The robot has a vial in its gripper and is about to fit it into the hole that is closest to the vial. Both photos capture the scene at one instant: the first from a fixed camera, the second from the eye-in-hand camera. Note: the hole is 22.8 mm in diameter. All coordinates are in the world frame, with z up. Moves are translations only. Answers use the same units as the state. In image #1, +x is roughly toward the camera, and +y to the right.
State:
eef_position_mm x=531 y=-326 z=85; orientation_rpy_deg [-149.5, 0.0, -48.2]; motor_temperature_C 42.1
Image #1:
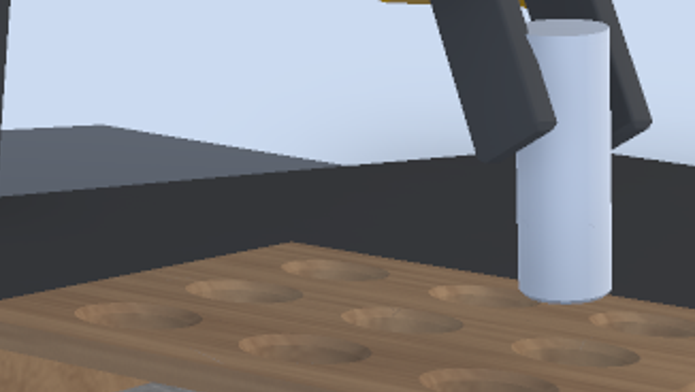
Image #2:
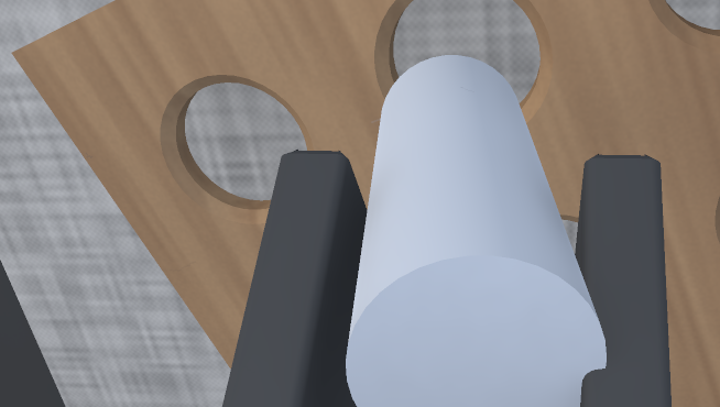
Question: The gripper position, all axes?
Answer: x=531 y=-326 z=85
